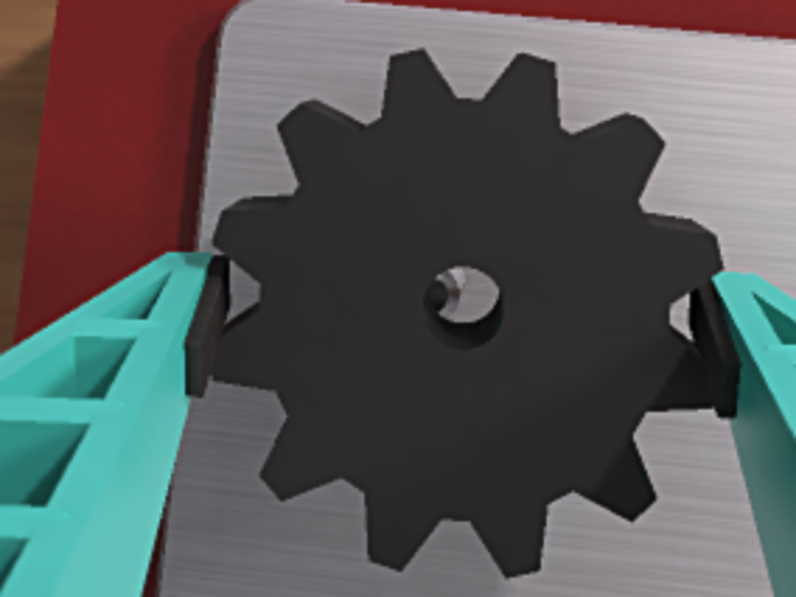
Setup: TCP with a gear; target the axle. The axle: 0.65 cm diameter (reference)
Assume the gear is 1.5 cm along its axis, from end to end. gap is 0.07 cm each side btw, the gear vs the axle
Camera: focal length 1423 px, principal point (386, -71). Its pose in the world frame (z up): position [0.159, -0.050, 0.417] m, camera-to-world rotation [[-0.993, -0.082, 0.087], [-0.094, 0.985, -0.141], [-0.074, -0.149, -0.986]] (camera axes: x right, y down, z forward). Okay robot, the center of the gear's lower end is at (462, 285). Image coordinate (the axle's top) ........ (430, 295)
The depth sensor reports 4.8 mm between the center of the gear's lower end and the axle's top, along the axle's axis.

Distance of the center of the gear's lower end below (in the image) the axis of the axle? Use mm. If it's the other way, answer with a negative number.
-1.6
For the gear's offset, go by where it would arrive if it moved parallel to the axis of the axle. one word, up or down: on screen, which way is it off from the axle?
up
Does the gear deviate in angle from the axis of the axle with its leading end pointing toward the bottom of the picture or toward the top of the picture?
up
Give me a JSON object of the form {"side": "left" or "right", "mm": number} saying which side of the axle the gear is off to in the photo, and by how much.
{"side": "right", "mm": 3.7}
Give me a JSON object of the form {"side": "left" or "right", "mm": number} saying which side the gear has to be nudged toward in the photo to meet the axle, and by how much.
{"side": "left", "mm": 3.7}
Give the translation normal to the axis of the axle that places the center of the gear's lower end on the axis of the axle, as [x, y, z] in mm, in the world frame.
[3.6, 1.9, 0.0]
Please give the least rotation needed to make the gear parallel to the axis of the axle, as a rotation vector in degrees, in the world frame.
[3, 2, 0]
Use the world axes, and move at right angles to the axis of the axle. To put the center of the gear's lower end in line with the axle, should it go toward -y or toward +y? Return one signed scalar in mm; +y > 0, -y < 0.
+1.9
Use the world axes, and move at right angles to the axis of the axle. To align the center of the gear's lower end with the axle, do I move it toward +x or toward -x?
+x
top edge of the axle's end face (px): (430, 277)
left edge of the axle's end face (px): (412, 295)
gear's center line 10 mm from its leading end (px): (463, 300)
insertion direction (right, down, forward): [0.07, 0.15, 0.99]
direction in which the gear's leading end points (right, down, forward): [0.05, 0.09, 0.99]
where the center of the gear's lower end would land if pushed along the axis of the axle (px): (463, 281)
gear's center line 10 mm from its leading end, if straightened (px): (460, 295)
